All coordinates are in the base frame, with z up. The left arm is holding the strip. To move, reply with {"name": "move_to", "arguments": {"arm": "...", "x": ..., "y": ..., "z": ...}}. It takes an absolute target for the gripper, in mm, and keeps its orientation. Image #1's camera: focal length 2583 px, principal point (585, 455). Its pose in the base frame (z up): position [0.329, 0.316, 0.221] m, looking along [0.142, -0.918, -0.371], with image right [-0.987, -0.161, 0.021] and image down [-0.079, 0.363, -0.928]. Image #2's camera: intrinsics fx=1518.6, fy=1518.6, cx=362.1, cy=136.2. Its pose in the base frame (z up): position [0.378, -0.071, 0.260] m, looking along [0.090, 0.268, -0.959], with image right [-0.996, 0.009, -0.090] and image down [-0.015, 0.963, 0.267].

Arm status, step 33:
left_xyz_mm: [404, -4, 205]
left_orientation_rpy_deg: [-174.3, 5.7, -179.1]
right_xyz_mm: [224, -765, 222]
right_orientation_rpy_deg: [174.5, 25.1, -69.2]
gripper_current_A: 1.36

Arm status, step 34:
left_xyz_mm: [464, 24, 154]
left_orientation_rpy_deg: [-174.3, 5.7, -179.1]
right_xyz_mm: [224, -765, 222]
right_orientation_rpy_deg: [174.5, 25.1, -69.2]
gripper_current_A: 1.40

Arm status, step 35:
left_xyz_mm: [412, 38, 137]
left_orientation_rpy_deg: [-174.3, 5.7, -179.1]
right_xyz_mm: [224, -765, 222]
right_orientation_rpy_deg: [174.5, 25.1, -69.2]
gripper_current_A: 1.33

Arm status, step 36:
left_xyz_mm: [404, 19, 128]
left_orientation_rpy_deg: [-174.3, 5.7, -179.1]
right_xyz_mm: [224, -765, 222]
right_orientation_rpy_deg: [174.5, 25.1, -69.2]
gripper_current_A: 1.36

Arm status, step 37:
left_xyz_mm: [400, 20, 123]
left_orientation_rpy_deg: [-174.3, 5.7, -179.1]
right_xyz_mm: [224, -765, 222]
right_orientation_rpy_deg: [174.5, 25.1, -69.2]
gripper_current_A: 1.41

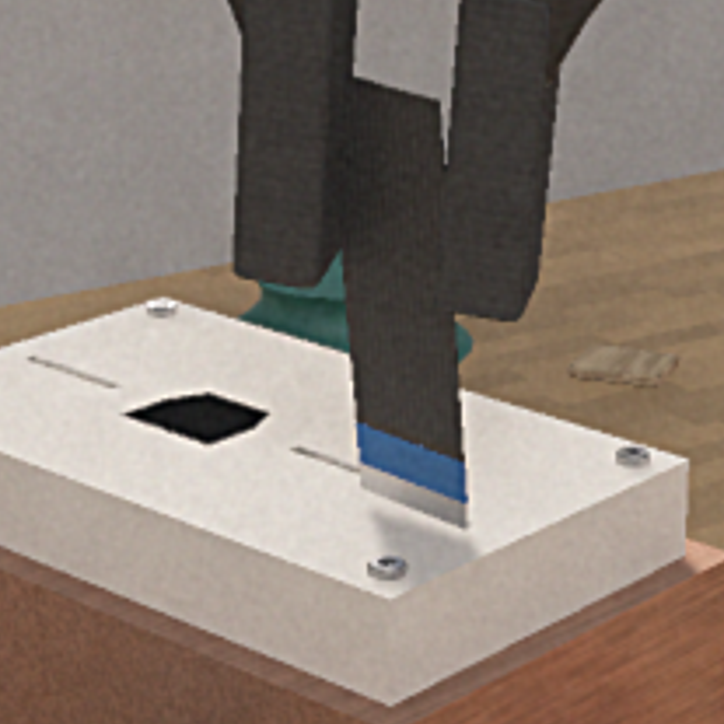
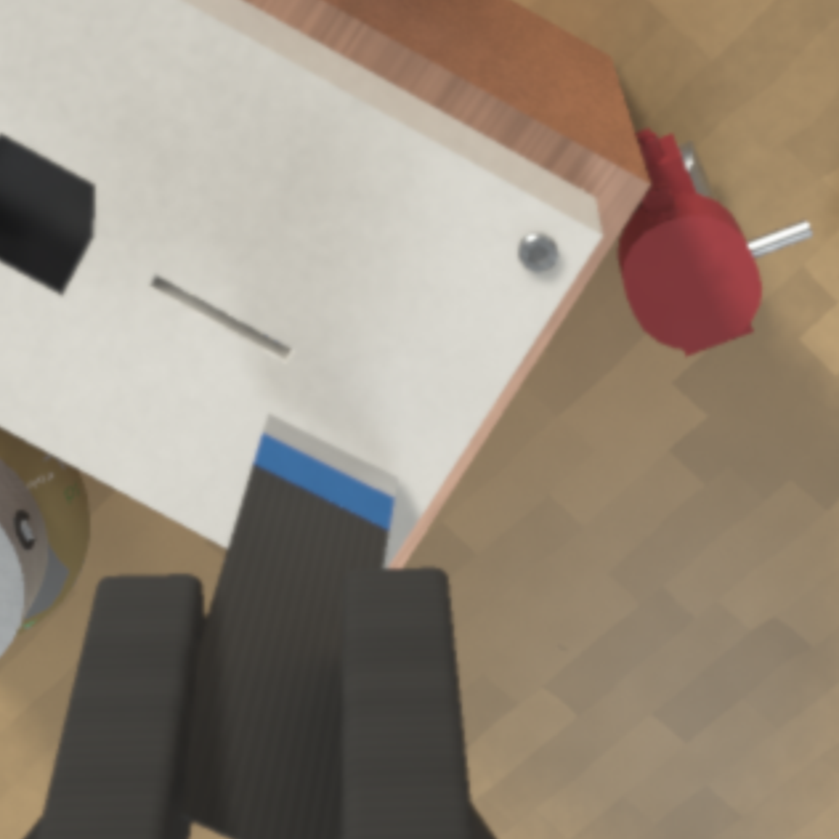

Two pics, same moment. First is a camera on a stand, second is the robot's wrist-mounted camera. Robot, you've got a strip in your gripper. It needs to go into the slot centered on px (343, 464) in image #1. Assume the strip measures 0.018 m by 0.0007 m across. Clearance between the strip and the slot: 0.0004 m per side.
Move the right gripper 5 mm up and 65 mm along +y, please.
{"name": "move_to", "arguments": {"arm": "right", "x": 224, "y": -700, "z": 227}}
